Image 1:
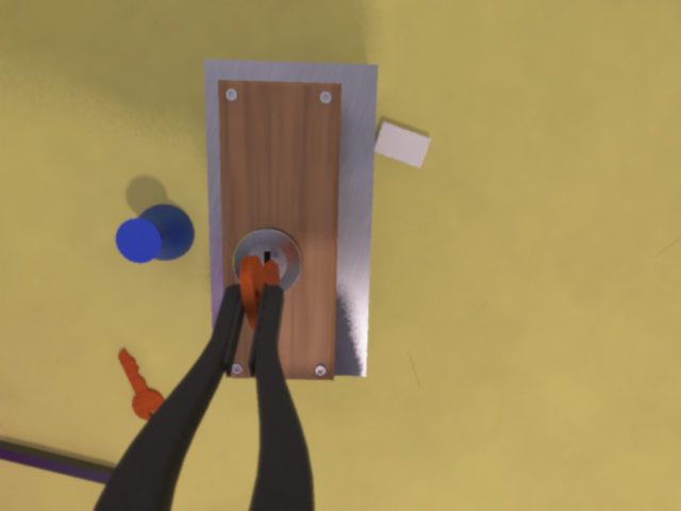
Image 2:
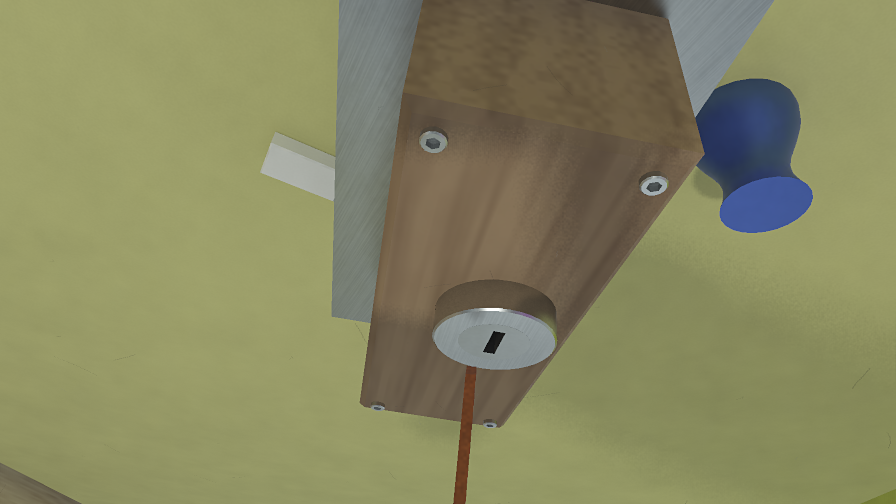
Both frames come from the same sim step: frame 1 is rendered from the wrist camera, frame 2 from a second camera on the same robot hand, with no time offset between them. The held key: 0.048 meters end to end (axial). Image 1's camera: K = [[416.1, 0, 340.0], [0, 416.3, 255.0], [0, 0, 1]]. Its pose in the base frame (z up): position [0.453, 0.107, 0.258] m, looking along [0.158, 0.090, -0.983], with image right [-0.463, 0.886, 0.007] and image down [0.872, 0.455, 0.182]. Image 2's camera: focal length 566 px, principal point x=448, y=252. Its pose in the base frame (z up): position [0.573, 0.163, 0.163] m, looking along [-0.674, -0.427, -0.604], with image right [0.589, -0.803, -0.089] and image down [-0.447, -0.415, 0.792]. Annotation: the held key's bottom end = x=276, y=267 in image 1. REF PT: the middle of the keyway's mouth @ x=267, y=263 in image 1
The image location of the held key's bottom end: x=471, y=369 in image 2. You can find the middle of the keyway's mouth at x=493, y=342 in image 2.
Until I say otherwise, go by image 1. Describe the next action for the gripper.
Swing the held key's back end 2° toward the bottom of the picture, pivoting on its leading end. Twist it 11° clockwise, as seen from its back end. Shift the held key 4.2 mm to the left. Then push it straight in.
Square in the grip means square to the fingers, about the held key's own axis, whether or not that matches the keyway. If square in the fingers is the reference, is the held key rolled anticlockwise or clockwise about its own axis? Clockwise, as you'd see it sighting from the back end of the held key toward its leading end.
anticlockwise
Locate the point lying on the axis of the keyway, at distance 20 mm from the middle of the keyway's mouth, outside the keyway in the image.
x=256, y=275
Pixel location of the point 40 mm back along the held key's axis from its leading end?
x=255, y=293
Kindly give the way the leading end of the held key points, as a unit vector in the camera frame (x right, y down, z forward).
[-0.02, -0.14, 0.99]
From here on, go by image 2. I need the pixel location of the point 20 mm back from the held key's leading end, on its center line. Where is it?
x=462, y=474
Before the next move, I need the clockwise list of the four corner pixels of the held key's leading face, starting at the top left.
x=466, y=365, x=476, y=366, x=476, y=372, x=466, y=371
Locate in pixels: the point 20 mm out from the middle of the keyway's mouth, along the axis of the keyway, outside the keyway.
x=489, y=439
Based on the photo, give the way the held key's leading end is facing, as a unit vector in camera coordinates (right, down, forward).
[0.11, -0.81, 0.57]
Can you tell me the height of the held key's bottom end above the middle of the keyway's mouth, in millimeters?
6.6 mm
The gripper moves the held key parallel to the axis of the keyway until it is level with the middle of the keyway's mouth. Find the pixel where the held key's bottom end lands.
x=473, y=339
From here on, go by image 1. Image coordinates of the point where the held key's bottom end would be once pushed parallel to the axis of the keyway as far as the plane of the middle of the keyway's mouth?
x=278, y=263
